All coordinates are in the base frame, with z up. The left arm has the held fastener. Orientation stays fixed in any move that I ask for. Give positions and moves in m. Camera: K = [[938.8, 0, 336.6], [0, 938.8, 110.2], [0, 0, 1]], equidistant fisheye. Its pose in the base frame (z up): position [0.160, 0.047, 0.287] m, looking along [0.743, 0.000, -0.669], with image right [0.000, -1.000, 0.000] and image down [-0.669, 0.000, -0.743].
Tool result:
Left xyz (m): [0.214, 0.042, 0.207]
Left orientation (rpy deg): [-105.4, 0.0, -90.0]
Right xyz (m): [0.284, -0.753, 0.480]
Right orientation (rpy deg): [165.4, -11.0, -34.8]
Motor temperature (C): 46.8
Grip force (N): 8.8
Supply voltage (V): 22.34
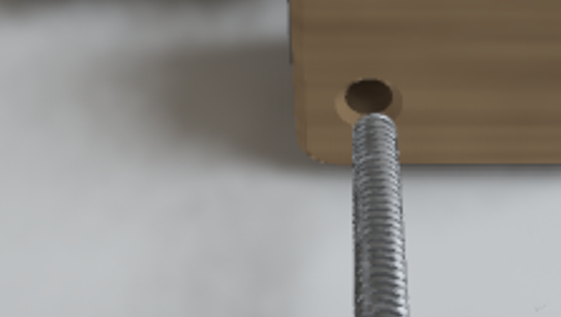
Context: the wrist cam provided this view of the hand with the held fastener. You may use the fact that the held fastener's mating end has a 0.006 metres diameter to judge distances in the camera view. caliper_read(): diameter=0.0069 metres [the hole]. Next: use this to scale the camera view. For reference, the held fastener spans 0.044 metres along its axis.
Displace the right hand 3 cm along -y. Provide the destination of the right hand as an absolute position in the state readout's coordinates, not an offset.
[0.284, -0.783, 0.480]
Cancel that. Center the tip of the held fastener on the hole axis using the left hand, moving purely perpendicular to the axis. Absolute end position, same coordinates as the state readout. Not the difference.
[0.214, 0.042, 0.203]
